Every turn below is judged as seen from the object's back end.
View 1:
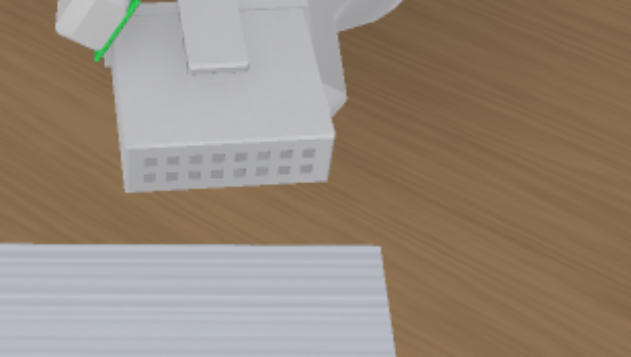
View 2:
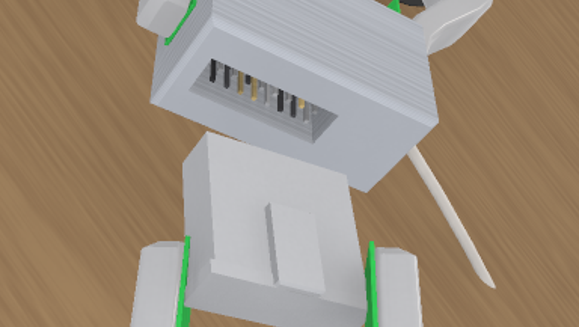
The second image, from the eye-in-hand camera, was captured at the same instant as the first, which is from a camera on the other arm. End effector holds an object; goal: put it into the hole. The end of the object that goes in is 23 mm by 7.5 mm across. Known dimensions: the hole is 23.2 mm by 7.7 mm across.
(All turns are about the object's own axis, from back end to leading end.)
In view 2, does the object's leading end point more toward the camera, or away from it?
Away

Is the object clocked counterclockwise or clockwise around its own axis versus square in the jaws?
Clockwise

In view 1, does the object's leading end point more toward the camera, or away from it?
Toward
